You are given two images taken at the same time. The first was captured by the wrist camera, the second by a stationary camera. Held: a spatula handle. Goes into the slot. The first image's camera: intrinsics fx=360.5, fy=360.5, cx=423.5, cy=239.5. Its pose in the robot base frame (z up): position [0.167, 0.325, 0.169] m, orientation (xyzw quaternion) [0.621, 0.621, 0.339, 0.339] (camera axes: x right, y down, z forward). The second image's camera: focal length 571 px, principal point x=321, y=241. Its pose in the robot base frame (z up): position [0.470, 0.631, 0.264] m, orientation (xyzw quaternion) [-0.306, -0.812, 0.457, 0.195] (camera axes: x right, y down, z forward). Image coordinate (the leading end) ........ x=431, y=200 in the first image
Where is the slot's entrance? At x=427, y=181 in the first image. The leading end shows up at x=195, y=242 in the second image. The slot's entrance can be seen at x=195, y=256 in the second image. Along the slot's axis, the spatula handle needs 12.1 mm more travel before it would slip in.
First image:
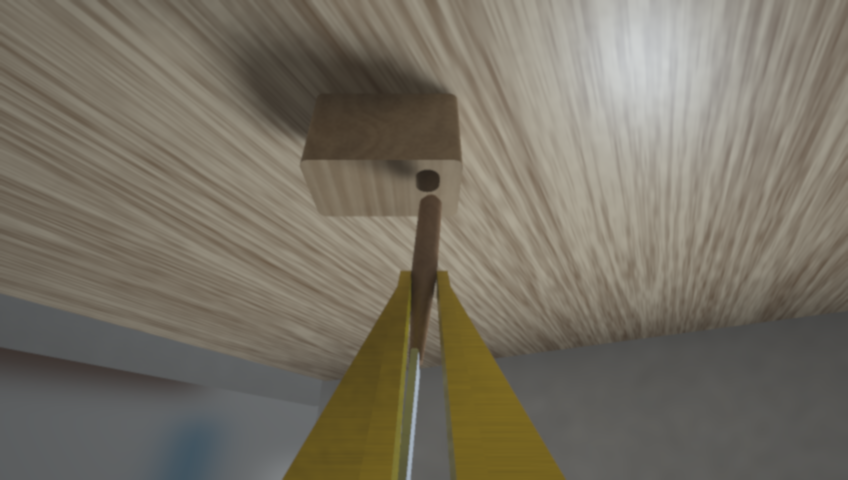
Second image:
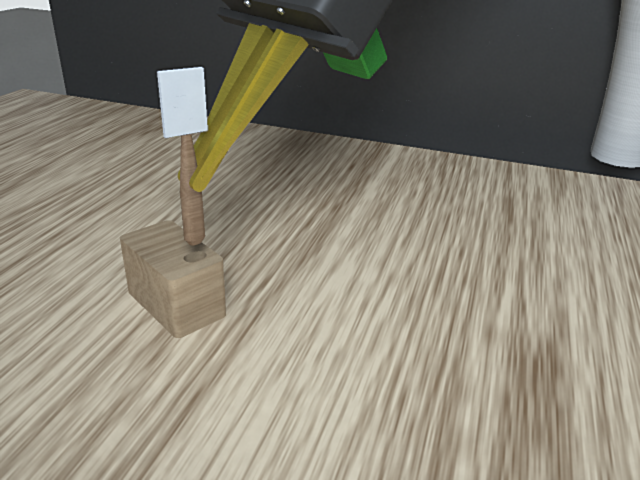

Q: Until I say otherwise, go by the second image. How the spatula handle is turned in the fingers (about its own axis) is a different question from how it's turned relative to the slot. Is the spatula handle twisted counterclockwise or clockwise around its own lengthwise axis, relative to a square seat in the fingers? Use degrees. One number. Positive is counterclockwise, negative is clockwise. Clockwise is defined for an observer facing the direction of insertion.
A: 0
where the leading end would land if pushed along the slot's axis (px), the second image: x=196, y=257
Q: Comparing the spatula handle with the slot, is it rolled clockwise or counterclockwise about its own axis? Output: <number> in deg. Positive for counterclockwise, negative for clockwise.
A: 0
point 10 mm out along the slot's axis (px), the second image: x=194, y=244
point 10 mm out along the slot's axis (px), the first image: x=427, y=197
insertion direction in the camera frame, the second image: [-0.04, 0.86, 0.51]
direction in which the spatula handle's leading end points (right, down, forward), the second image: [-0.02, 0.91, 0.42]
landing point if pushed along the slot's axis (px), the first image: x=431, y=181
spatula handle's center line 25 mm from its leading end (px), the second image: x=192, y=209
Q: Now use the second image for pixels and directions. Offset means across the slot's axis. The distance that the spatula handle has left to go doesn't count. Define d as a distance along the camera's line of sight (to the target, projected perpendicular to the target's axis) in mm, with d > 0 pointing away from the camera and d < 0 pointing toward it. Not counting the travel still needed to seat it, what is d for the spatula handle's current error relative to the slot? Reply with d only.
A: -2
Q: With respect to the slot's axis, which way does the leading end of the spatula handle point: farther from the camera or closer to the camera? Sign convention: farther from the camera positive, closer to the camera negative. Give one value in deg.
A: -6
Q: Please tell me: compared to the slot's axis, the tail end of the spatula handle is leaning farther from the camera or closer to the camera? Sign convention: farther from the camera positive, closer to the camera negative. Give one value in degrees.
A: 6
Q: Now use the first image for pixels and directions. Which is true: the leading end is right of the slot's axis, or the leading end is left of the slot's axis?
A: right
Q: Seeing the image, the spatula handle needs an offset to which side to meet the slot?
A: The left
